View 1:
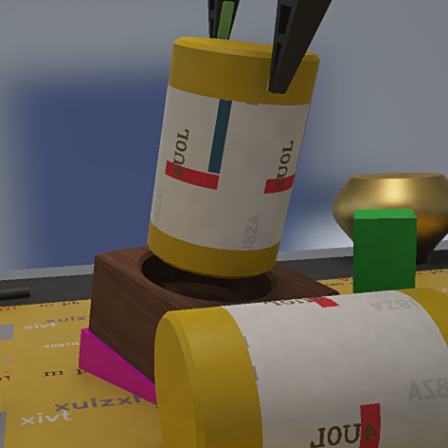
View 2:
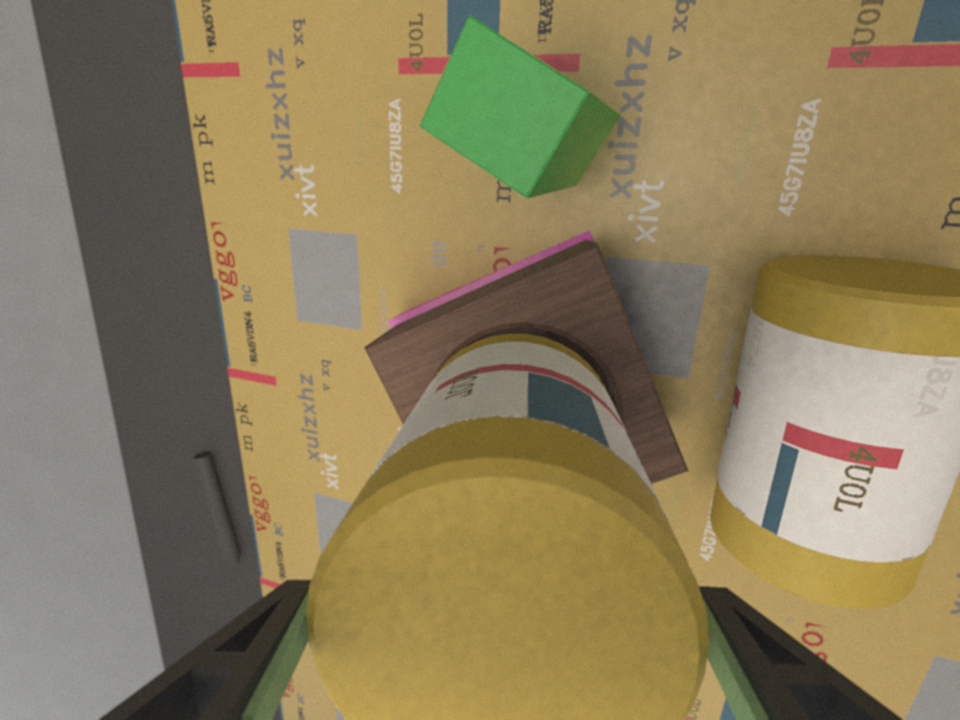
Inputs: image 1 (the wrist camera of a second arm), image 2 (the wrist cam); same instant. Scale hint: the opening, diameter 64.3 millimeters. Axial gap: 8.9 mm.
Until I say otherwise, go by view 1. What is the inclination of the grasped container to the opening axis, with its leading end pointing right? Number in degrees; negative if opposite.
-1
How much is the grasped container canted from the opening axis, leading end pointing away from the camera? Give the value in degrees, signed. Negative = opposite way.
+1
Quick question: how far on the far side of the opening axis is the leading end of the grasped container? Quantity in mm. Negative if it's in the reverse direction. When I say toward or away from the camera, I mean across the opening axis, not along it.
+2.1
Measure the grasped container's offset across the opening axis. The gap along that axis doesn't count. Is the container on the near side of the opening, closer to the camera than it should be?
No
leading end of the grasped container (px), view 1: [210, 252]
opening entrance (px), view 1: [206, 270]
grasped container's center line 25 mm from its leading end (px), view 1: [218, 204]
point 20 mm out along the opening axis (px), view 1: [212, 232]
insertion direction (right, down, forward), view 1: [-0.09, 0.92, 0.38]
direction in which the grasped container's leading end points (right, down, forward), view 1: [-0.10, 0.92, 0.39]
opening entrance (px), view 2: [522, 419]
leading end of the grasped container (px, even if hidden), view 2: [516, 425]
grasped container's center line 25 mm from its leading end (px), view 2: [514, 457]
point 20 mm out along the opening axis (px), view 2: [520, 442]
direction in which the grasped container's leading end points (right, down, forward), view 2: [0.09, -0.24, 0.97]
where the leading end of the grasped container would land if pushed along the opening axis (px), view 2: [517, 416]
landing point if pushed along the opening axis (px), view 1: [207, 269]
